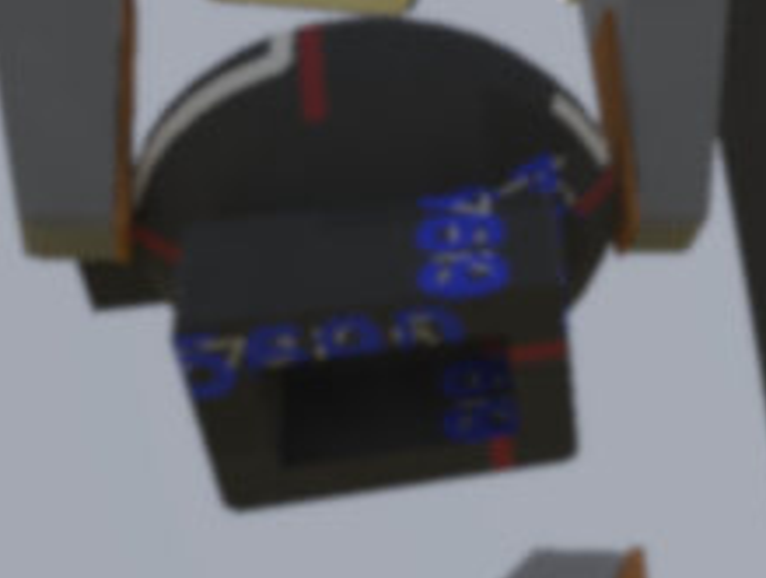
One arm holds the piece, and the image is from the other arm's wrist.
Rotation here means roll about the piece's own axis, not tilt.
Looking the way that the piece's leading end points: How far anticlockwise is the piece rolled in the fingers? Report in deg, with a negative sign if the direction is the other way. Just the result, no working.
-11

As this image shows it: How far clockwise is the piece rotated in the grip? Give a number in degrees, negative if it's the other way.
-11
